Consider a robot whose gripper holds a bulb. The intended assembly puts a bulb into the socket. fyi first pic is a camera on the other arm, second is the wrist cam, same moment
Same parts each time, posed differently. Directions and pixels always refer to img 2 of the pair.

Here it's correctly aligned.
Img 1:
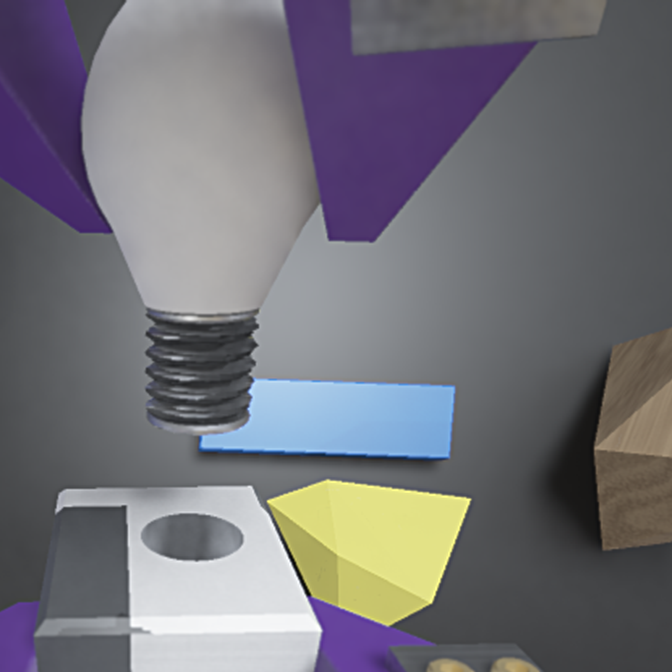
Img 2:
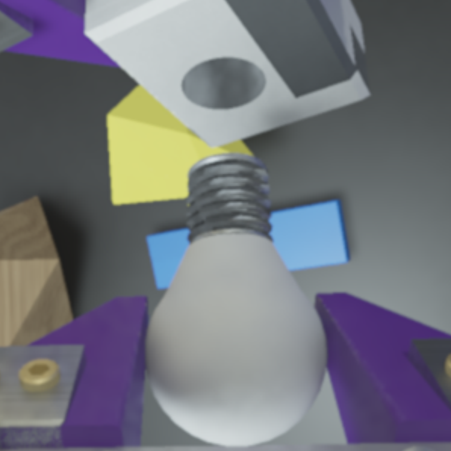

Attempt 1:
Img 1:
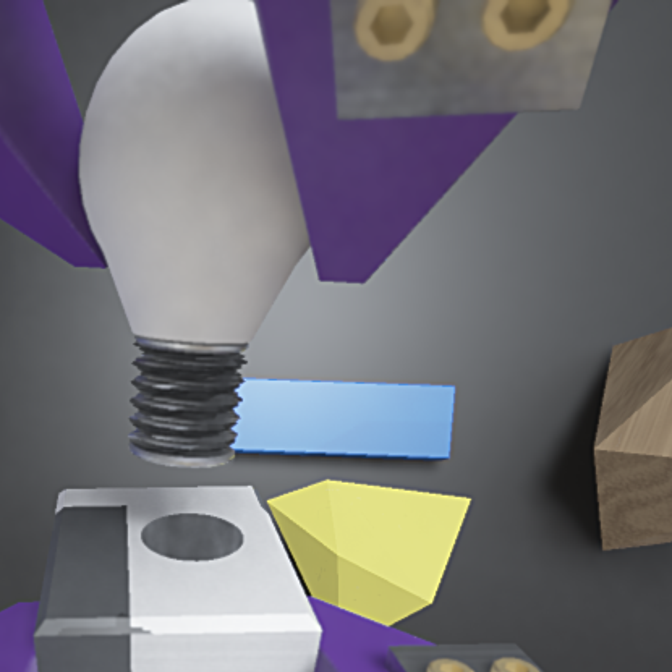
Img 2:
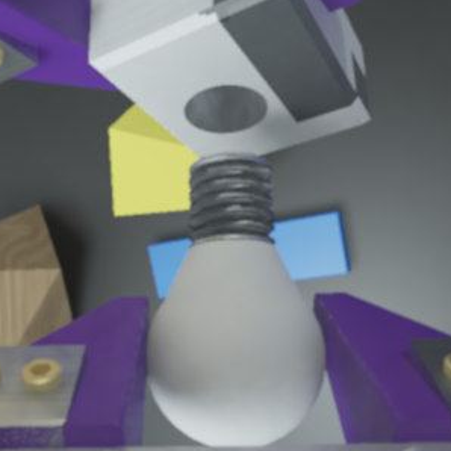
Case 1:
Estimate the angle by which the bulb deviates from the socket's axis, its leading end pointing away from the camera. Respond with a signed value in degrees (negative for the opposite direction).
-7
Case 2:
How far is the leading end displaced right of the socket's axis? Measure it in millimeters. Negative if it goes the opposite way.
0.3
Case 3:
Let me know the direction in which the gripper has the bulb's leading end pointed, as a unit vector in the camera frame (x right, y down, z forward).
[-0.01, -0.98, 0.20]

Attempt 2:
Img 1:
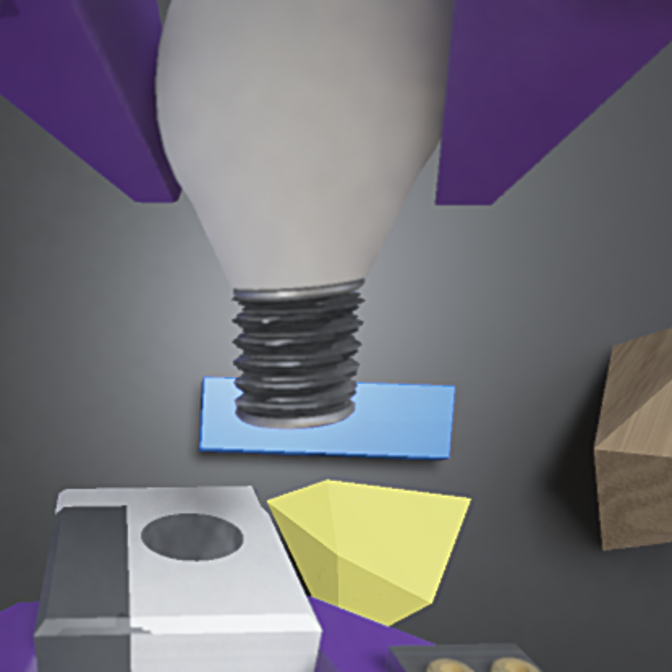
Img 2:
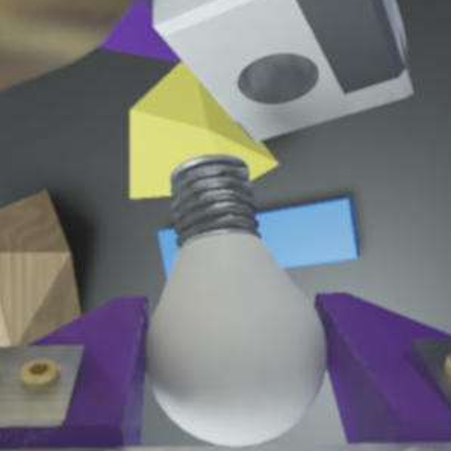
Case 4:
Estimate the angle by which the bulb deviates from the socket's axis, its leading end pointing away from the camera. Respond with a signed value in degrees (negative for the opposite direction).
-1
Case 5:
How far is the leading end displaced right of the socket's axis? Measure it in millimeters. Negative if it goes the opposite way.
-15.6
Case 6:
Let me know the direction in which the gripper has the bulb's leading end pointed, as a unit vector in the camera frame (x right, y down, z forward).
[-0.11, -0.94, 0.31]

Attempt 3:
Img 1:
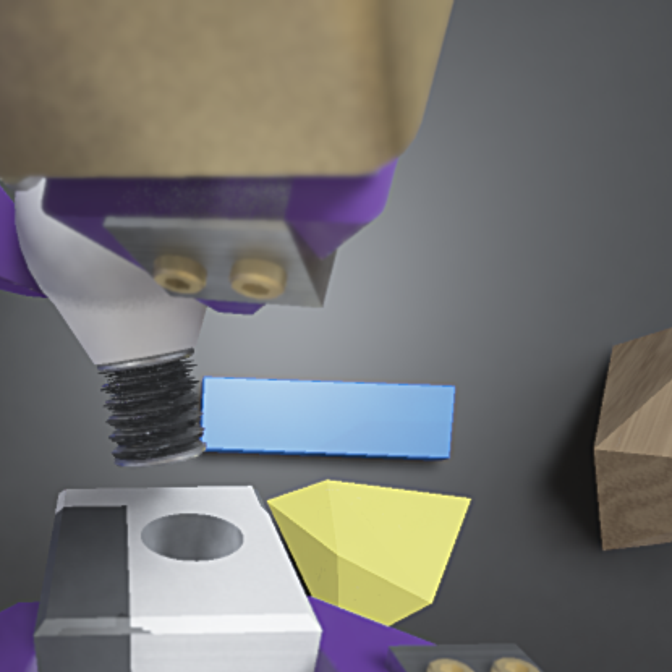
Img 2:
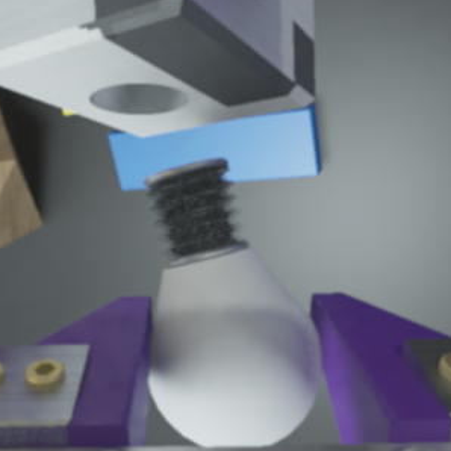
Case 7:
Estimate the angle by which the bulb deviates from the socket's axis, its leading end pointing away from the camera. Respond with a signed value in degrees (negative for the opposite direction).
-4
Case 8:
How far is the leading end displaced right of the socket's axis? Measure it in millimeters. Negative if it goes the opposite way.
8.1
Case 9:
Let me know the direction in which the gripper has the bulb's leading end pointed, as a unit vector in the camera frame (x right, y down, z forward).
[-0.25, -0.97, -0.06]
